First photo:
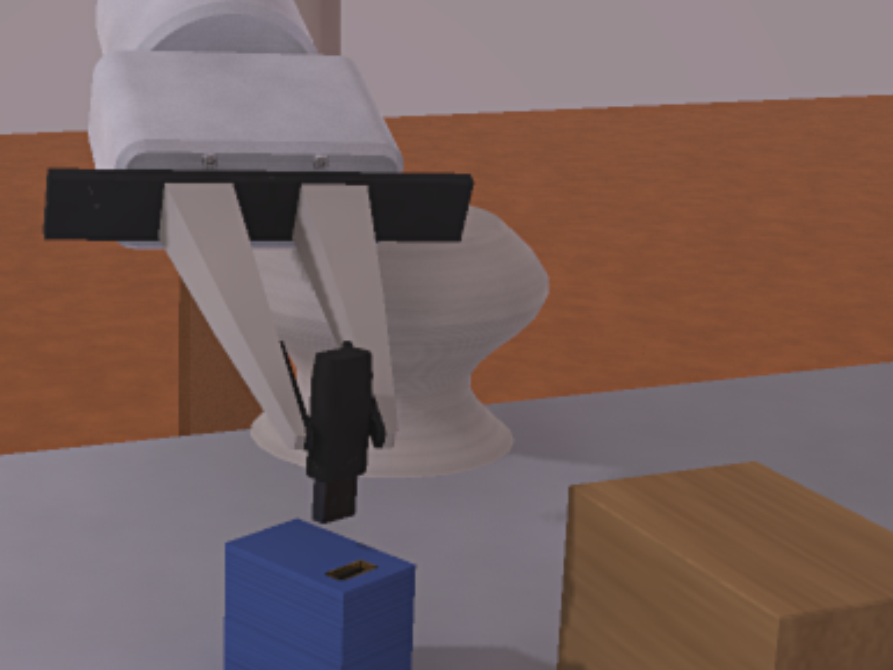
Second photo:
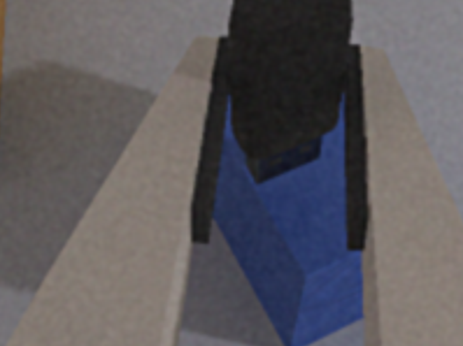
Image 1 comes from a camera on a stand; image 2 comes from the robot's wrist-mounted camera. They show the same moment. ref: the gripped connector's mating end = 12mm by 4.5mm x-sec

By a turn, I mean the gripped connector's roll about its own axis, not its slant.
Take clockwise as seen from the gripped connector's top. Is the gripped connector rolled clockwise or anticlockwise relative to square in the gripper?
anticlockwise
